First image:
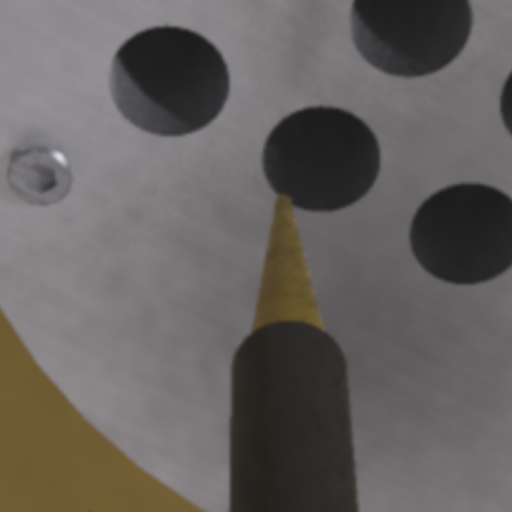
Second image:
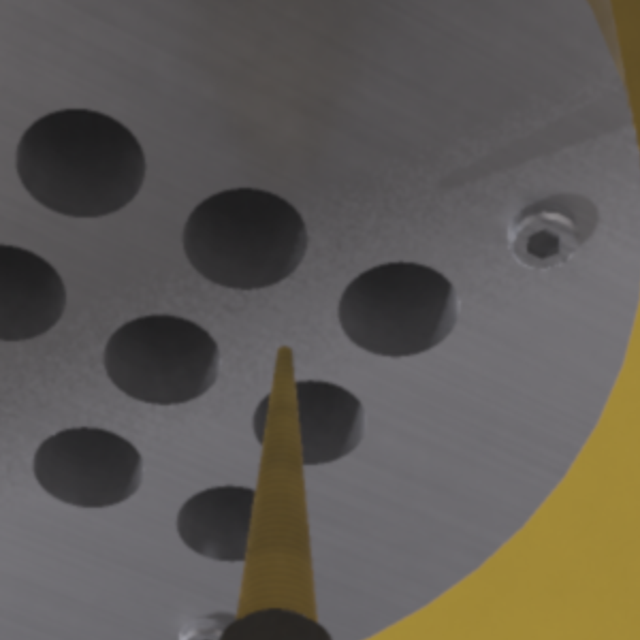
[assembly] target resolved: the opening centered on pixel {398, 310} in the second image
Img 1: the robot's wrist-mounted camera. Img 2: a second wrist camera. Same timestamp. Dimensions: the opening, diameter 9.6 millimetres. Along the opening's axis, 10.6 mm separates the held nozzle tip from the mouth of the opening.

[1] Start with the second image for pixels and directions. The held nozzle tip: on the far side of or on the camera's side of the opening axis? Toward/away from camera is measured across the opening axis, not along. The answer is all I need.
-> Camera's side
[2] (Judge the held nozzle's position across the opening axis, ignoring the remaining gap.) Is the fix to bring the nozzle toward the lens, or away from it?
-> Away from the lens, 5 mm.
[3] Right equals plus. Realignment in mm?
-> 9 mm
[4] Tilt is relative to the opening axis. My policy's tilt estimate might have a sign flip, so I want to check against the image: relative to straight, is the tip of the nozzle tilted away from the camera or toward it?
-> The tip is tilted toward the camera.
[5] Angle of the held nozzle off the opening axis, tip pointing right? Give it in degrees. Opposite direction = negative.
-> 1
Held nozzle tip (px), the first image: (283, 201)
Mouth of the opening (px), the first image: (169, 81)
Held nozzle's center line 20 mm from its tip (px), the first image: (287, 322)
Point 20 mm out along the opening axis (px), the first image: (154, 202)
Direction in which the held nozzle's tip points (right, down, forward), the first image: [-0.02, -0.47, 0.88]
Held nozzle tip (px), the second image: (284, 351)
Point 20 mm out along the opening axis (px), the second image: (409, 489)
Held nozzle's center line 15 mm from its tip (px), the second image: (280, 506)
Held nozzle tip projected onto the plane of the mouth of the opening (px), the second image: (284, 260)
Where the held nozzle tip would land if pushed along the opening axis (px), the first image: (284, 138)
